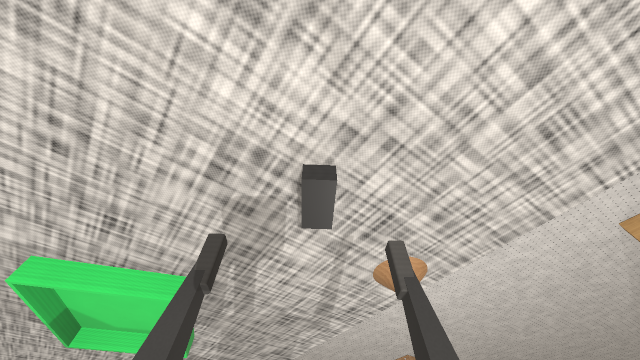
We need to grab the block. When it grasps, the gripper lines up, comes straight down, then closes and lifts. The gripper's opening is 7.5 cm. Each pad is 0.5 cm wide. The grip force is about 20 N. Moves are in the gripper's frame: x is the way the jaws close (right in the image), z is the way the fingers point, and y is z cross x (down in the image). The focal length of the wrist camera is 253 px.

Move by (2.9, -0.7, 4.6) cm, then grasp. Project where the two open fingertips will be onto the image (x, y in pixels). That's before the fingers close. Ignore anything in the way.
(295, 170) and (419, 176)

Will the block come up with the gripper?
No.

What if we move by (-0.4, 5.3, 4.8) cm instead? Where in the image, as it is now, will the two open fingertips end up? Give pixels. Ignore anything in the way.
(252, 232) and (352, 236)

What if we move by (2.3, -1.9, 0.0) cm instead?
(274, 211) and (448, 219)

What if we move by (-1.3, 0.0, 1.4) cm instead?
(208, 215) and (355, 221)
